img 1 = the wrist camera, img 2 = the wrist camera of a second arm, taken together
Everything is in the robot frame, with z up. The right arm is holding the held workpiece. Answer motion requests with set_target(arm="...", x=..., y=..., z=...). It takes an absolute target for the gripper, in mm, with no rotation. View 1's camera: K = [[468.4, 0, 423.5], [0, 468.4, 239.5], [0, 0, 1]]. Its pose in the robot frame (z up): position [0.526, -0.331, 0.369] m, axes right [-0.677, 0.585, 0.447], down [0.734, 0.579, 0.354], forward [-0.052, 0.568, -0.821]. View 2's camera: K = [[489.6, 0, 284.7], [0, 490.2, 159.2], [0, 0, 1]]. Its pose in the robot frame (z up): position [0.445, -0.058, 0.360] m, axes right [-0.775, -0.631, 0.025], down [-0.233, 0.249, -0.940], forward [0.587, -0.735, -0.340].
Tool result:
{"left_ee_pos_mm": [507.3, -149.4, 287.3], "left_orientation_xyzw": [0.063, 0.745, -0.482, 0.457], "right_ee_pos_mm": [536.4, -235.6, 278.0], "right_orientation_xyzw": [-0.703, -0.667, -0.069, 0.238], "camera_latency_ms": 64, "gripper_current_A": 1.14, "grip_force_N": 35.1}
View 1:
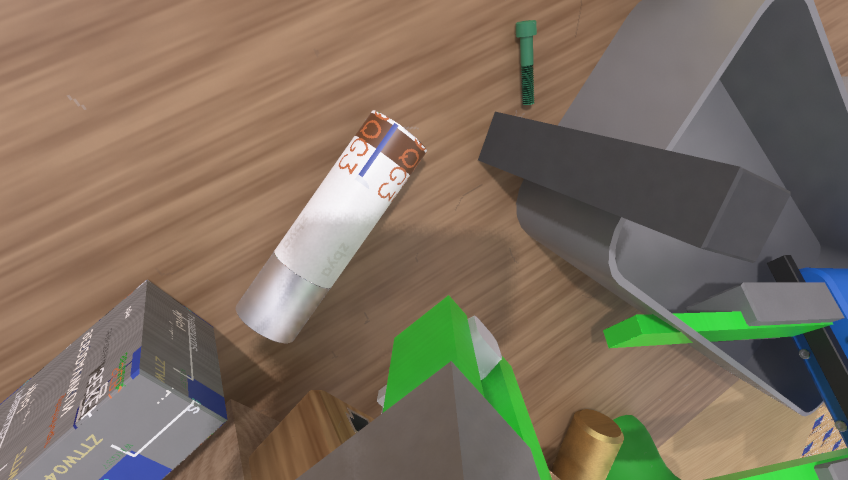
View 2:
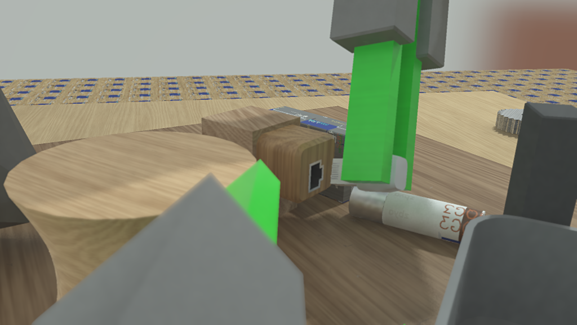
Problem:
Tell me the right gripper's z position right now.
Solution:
278.0
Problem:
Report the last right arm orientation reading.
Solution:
[-0.703, -0.667, -0.069, 0.238]
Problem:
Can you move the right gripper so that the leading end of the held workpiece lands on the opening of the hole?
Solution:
set_target(arm="right", x=546.2, y=-233.3, z=274.1)
